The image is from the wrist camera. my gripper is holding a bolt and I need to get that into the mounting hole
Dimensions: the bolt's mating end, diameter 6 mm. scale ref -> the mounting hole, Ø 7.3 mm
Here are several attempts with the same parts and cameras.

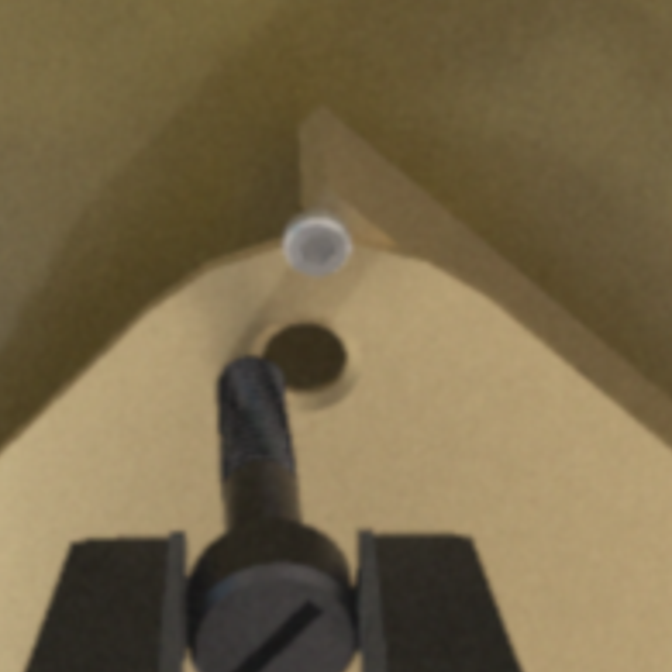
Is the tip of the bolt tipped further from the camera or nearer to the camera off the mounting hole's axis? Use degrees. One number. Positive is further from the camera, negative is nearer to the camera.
3
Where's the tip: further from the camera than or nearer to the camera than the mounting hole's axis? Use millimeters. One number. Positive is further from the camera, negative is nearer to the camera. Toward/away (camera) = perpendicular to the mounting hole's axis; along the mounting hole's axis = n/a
1.6

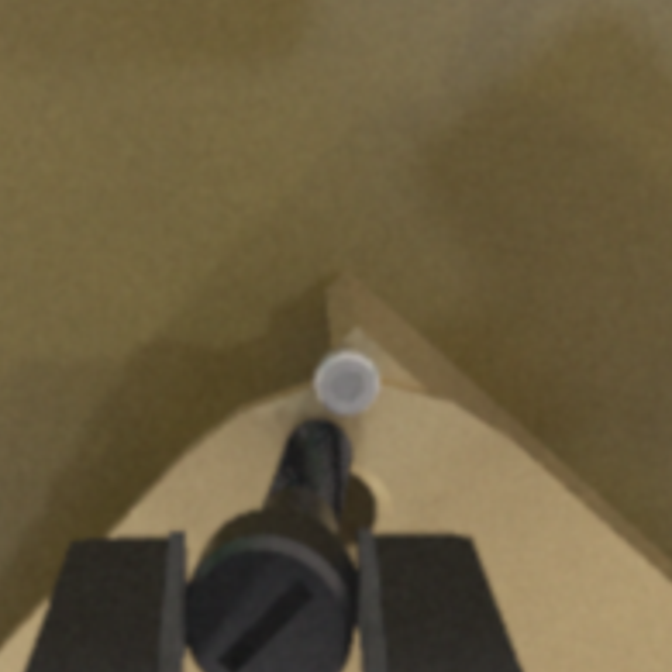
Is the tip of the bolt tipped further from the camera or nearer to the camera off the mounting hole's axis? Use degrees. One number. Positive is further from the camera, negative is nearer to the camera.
4
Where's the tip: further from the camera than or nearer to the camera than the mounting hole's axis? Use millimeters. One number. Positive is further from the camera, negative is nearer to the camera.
-6.1

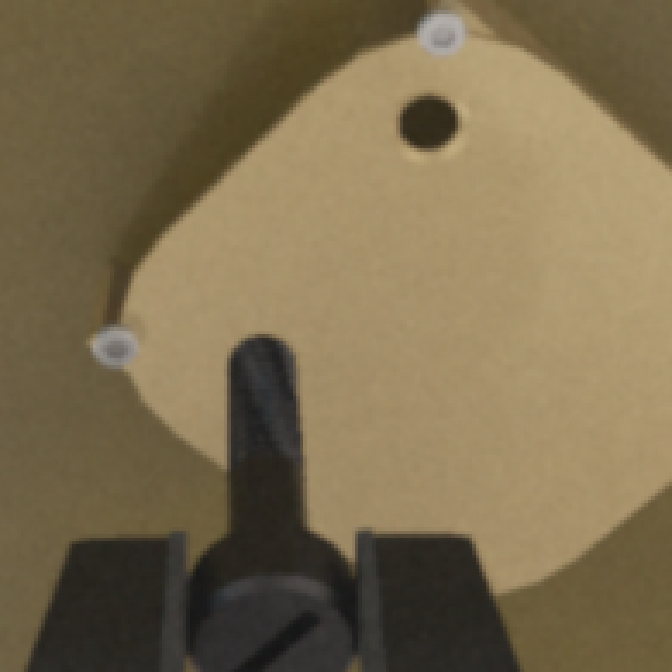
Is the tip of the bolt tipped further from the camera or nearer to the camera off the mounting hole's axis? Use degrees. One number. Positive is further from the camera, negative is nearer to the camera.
-1
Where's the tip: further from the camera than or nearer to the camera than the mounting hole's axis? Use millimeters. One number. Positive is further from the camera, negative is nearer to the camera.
-4.5

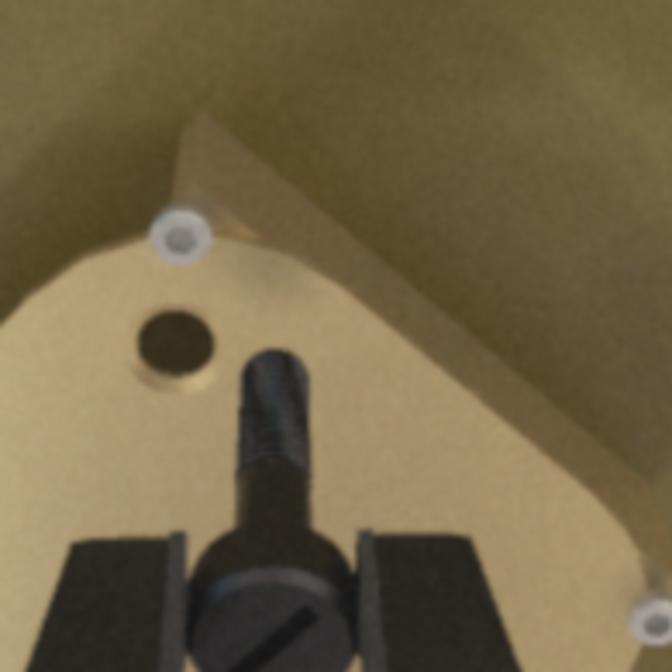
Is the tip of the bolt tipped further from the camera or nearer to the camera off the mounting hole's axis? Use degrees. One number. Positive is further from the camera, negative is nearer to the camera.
0
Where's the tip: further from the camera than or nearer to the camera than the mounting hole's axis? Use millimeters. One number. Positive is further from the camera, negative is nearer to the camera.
-4.0

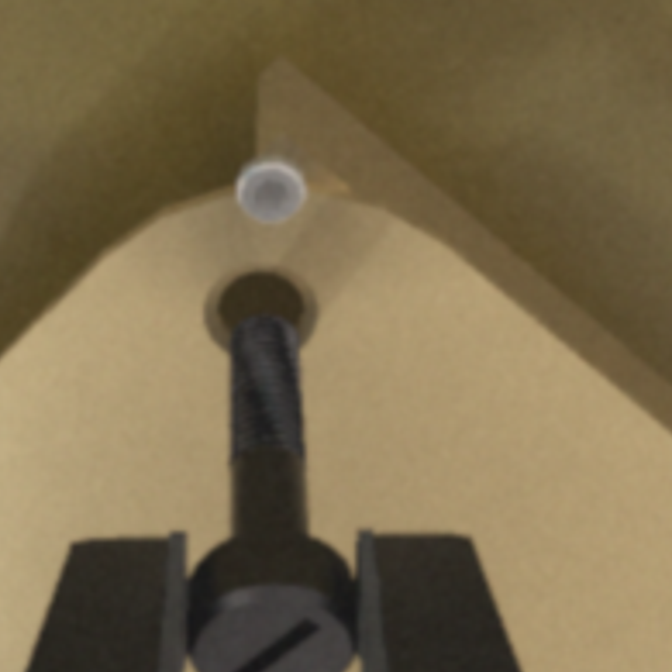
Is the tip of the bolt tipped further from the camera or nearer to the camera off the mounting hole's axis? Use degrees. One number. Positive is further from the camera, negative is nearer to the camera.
-7
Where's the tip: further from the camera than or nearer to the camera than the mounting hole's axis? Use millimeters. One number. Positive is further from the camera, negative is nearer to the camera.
2.2

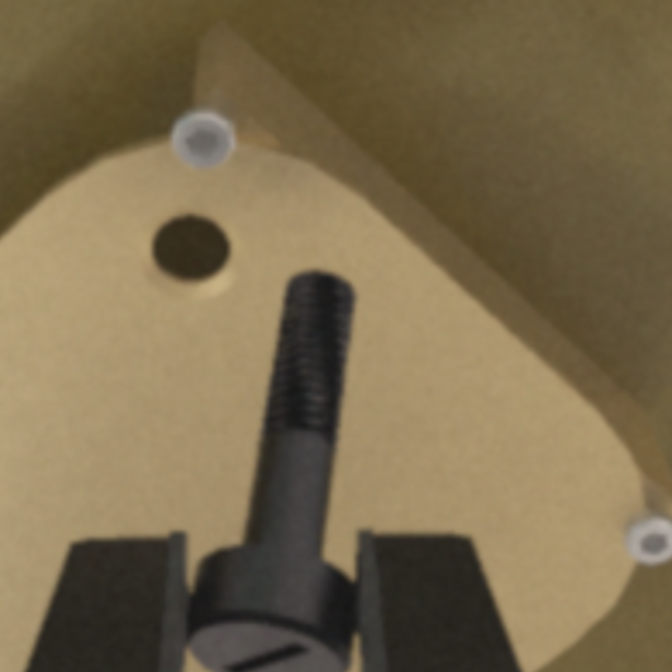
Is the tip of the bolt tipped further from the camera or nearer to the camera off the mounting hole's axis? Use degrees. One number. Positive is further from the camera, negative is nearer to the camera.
-22
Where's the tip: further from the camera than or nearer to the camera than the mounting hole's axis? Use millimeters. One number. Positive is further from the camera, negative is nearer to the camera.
-4.4

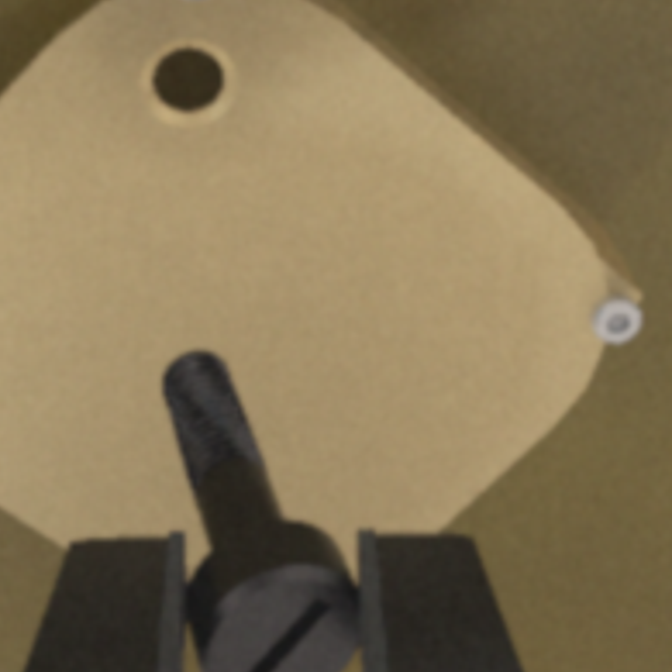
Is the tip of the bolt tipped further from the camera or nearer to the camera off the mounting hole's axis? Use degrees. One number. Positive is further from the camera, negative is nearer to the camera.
0
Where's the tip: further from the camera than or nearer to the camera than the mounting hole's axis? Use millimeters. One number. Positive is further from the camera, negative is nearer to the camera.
13.7

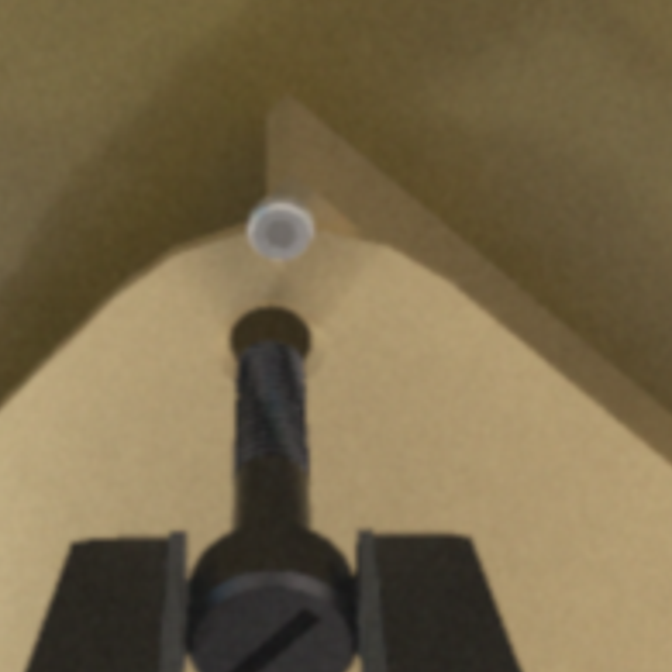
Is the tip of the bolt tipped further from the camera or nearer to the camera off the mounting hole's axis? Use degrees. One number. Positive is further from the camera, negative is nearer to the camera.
0
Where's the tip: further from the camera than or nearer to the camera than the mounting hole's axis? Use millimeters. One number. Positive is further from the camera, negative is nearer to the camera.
0.0
